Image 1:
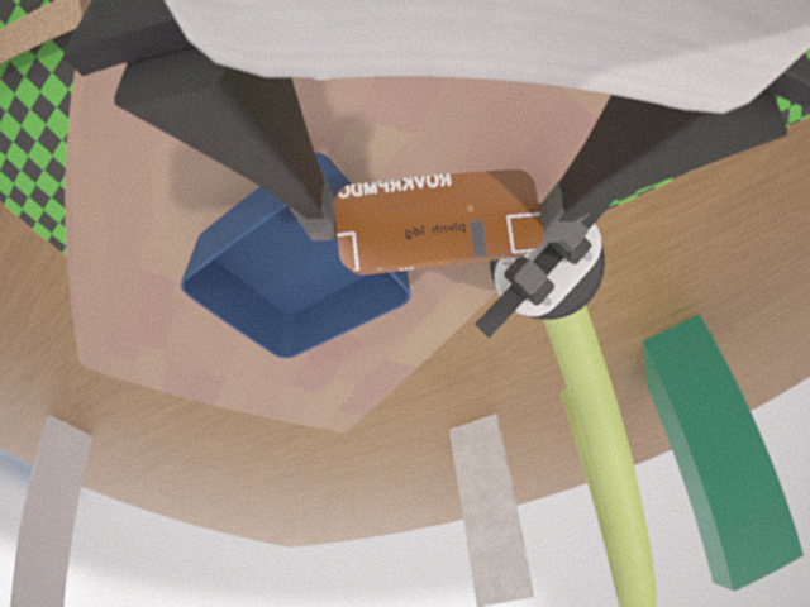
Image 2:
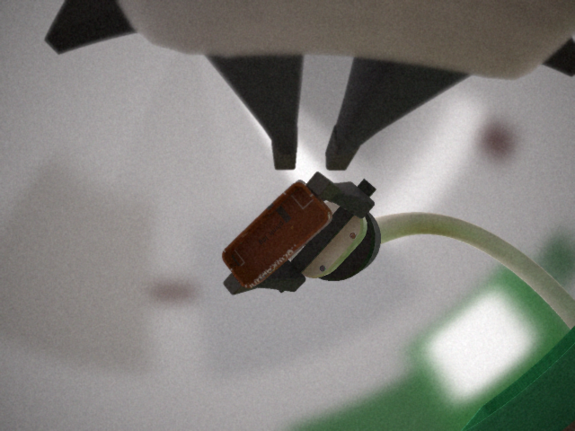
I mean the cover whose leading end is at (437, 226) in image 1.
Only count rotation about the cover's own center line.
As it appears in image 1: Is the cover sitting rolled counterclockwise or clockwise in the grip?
Counterclockwise
